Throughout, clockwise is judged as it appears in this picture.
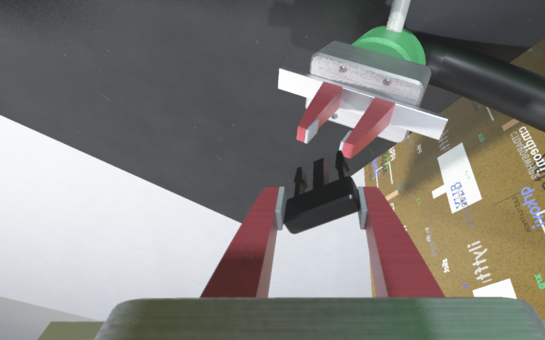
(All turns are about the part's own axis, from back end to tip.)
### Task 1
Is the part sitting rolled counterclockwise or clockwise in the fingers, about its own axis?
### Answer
Counterclockwise
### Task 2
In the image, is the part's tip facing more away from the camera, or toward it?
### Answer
Away
